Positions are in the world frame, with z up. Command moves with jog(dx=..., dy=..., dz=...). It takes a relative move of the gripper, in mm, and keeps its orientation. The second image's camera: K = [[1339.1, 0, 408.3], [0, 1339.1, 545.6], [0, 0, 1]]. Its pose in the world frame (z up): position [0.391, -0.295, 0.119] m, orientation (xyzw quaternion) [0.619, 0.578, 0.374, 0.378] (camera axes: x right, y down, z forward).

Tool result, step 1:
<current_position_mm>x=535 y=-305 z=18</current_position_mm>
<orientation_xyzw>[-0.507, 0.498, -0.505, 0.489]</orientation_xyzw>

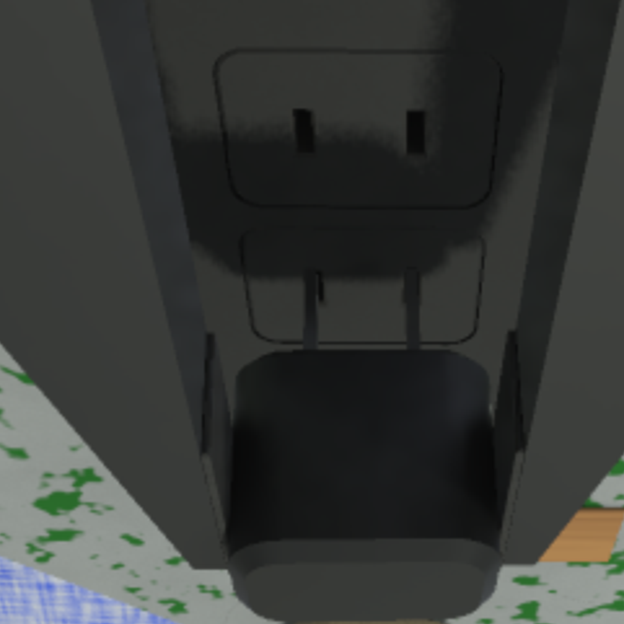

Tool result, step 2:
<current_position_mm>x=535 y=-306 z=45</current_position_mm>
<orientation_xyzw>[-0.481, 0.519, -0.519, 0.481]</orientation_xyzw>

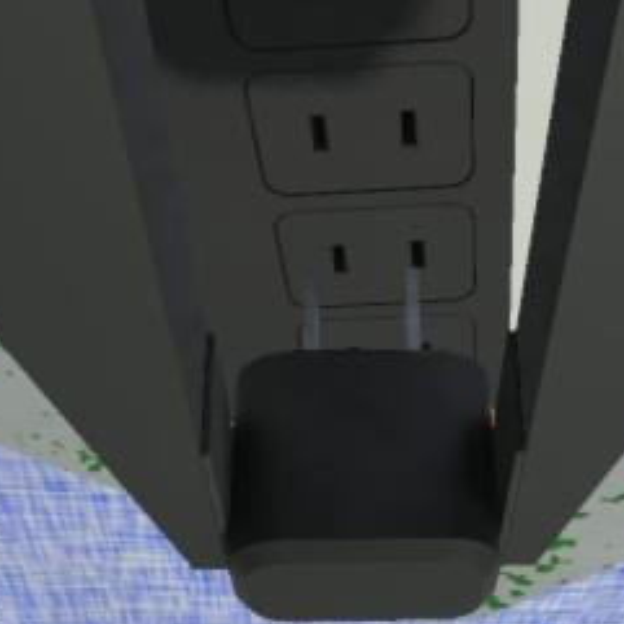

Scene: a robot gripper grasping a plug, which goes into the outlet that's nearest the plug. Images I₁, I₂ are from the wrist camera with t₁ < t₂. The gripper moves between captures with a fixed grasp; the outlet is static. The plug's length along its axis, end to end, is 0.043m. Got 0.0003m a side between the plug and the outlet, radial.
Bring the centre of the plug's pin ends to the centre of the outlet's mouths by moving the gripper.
jog(dx=6, dy=0, dz=-30)
